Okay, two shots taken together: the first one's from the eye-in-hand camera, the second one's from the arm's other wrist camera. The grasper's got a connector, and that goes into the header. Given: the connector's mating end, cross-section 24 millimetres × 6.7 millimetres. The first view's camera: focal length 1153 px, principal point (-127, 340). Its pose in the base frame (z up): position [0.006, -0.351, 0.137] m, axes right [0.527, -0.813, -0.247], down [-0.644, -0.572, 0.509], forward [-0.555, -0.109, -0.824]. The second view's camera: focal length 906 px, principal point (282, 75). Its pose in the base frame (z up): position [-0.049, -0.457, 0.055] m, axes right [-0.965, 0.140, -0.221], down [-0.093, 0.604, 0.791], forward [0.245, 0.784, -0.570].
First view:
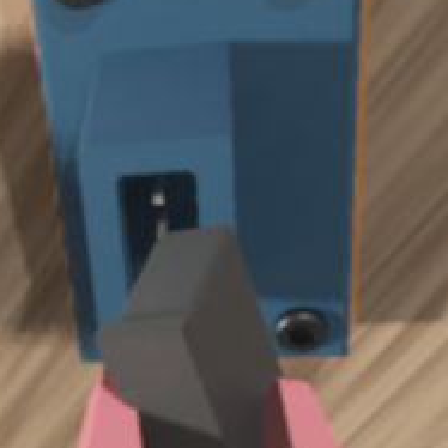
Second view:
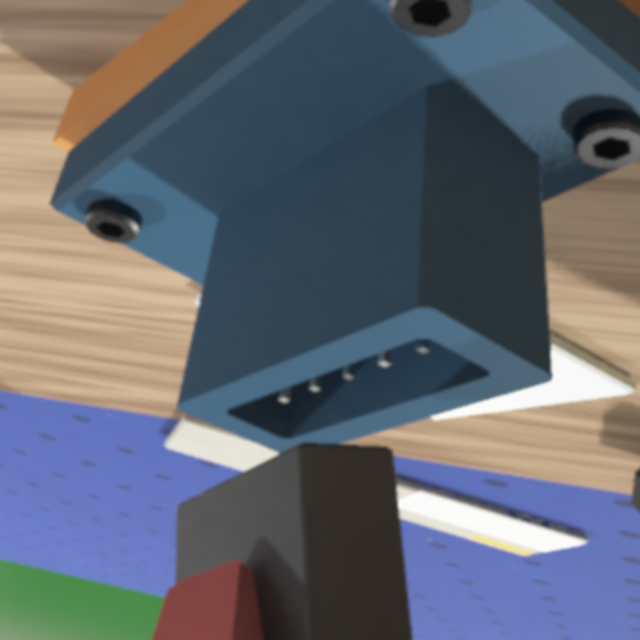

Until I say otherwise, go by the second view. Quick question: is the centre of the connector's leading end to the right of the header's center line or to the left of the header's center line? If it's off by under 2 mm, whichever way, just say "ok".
left
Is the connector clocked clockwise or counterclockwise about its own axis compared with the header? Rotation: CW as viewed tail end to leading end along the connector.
counterclockwise
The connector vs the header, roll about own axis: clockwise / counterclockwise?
counterclockwise
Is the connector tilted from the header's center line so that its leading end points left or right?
left
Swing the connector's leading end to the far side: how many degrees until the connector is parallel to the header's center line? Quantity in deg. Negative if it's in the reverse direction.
9
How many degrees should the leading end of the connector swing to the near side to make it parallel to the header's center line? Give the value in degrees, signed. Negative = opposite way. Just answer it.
-9
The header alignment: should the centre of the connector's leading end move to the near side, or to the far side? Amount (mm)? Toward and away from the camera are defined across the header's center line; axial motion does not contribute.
4.3 mm to the far side
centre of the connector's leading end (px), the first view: (233, 336)
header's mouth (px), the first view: (163, 281)
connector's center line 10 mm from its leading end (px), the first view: (206, 407)
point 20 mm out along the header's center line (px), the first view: (156, 417)
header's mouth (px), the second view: (346, 394)
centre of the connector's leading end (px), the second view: (272, 478)
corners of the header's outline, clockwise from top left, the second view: (221, 411), (425, 335), (495, 374), (285, 440)
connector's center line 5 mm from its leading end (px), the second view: (274, 557)
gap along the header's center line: 8.7 mm
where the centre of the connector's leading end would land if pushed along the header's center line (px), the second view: (288, 363)
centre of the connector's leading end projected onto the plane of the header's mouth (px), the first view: (232, 281)
